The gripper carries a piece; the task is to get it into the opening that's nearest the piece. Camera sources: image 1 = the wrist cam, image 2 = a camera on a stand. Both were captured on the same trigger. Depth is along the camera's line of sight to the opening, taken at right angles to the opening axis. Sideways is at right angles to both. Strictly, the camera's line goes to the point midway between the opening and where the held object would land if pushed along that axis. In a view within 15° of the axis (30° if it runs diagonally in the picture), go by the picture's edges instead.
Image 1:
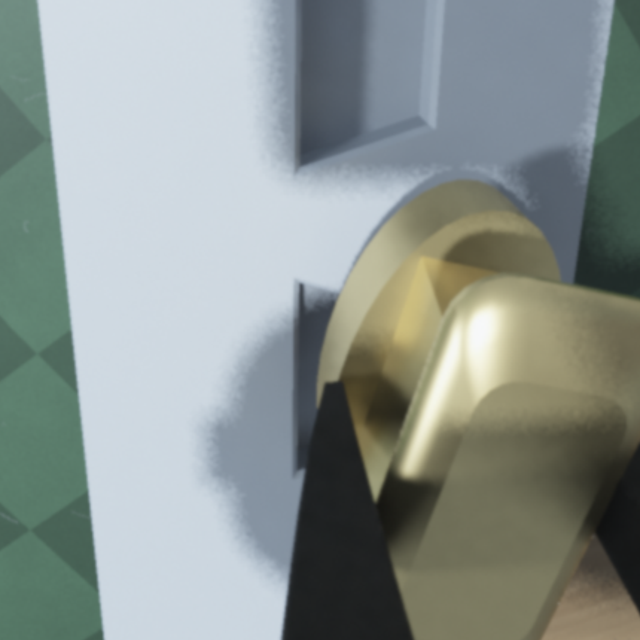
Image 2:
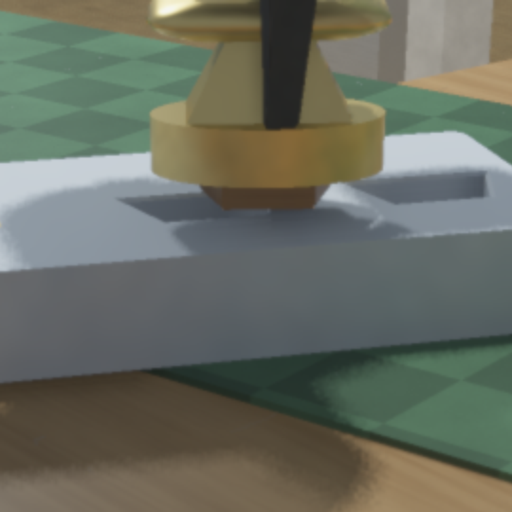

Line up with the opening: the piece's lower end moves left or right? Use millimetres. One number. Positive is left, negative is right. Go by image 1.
12

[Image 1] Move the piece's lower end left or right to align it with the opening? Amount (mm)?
Left, 12 mm

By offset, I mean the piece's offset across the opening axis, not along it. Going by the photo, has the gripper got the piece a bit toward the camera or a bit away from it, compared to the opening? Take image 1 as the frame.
A bit toward the camera, 10 mm.

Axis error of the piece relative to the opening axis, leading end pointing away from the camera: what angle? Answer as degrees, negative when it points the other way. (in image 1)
-1.2

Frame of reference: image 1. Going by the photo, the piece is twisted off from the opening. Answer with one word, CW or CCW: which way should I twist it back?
CCW

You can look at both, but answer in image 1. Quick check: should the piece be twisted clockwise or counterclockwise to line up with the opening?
counterclockwise
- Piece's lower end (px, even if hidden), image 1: [408, 322]
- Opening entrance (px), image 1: [355, 382]
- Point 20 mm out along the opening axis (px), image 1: [373, 447]
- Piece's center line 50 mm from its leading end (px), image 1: [502, 520]
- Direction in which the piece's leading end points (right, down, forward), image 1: [-0.04, -0.38, 0.92]
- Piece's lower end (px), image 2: [266, 199]
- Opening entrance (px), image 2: [206, 205]
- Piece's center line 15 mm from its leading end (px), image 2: [267, 140]
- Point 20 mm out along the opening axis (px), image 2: [206, 127]
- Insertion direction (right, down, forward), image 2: [0.00, 0.89, 0.46]
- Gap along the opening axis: 3 mm
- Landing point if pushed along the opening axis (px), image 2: [266, 210]
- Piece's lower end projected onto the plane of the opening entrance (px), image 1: [405, 314]
